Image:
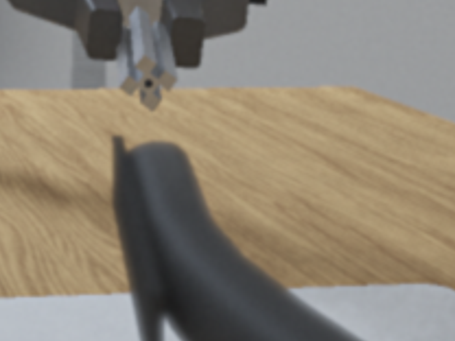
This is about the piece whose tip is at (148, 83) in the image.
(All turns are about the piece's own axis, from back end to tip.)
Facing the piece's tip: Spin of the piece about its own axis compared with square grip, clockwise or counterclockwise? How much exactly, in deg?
31 deg clockwise
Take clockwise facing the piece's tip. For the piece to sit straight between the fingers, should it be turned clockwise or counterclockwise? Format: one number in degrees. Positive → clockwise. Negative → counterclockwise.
-31
